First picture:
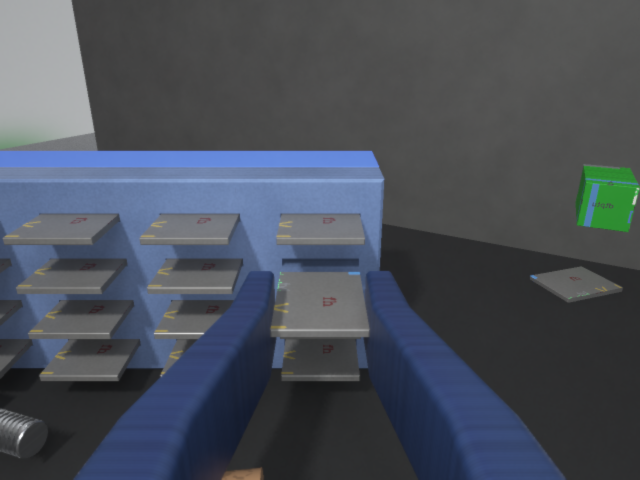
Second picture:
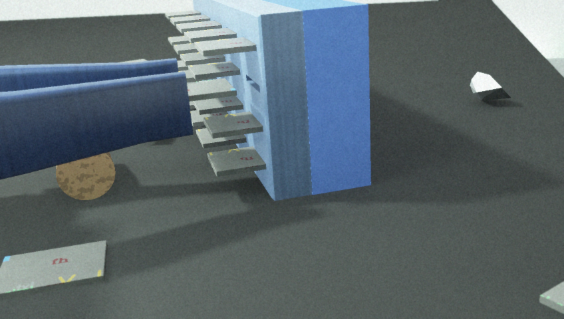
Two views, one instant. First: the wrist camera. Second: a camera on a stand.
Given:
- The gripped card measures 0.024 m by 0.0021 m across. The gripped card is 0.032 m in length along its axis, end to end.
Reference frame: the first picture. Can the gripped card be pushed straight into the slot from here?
Yes. It's lined up and straight, so guide it straight in.
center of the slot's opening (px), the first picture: (320,262)
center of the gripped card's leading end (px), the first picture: (319,275)
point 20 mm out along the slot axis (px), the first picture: (320,292)
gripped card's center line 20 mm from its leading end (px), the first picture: (319,308)
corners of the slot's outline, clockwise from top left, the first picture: (281,258), (359,258), (358,266), (282,266)
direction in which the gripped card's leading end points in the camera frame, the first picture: [0.00, -0.38, 0.93]
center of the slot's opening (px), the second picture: (252,83)
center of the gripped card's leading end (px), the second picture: (230,86)
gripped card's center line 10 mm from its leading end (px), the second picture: (204,89)
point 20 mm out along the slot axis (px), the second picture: (201,89)
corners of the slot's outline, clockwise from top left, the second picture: (245,74), (259,85), (260,93), (246,80)
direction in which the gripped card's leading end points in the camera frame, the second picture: [0.96, -0.15, 0.22]
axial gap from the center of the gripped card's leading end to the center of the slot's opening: 0.85 cm
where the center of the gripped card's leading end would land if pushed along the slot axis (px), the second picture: (252,83)
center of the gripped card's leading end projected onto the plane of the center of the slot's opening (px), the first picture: (319,263)
